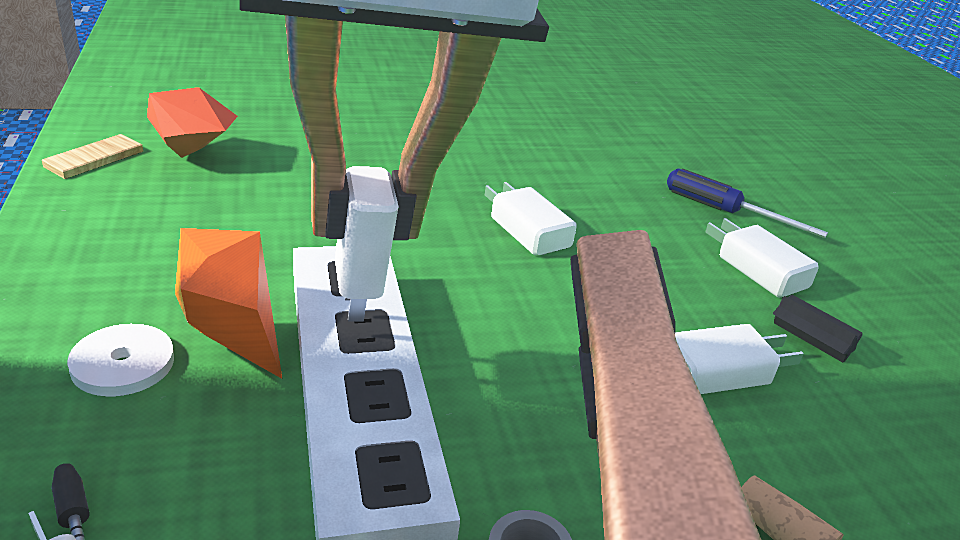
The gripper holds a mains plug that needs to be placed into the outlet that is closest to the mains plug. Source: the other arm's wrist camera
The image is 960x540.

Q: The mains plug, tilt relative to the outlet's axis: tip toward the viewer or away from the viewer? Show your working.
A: If it were straight, the mains plug would be seen about 53° from end-on
It's seen about 47° from end-on
Its upper end leans 53 - 47 = 6° toward the viewer, so its tip points away from the viewer
Answer: away

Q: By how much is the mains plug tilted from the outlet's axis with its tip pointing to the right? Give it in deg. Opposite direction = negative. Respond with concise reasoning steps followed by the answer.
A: Tip at (353, 310)
50 mm back along its center line: (367, 212)
If it were straight, that would be at (356, 203)
The difference has a component of 12.1 px to the right
At about 2.71 px/mm, that's 12.1 / 2.71 = 4.5 mm
Its upper end leans asin(4.5 / 50) = 5° that way, so its tip points to the left
Answer: -5

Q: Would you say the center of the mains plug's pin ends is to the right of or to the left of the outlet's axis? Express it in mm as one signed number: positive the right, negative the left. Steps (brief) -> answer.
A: Tip at (353, 310), outlet at (364, 330)
Gap along the axis ≈ 7.4 mm
Pushed straight in, it lands at (353, 324)
Its miss has a component of 11.2 px to the left
Scale that way ≈ 2.45 px/mm
Offset = 11.2 / 2.45 = 4.6 mm
Answer: -4.6

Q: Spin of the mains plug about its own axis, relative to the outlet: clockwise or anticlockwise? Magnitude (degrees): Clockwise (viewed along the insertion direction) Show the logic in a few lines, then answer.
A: Across its tip, its midline runs from (346, 310) to (361, 310)
Matched to the outlet, that would run from (346, 310) to (361, 310)
So it's rolled about 0°
Answer: 0°

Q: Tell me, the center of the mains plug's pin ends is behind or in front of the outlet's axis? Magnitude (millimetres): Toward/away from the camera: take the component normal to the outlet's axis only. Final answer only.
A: 3.9 mm behind

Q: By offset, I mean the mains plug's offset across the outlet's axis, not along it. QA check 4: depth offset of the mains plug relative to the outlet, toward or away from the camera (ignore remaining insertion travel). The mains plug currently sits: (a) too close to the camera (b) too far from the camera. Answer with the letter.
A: b
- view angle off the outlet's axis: 51°
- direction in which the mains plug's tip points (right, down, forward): [-0.20, 0.76, 0.62]
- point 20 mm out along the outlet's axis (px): (365, 291)
